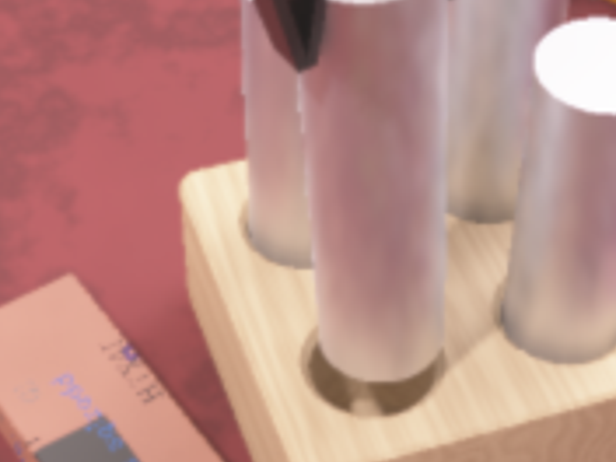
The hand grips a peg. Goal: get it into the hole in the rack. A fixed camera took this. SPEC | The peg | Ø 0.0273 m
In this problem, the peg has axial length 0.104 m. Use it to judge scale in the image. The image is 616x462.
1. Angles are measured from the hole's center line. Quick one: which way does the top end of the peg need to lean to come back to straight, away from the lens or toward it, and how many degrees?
Away from the lens, 2.1°
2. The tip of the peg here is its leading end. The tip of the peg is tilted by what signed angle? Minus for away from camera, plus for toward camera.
-2.1°
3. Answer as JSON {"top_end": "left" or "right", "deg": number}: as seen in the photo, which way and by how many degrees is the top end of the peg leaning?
{"top_end": "left", "deg": 3.0}
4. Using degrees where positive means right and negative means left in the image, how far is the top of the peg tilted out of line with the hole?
-3.0°
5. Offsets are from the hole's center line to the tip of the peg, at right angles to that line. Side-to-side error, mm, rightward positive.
1.6 mm
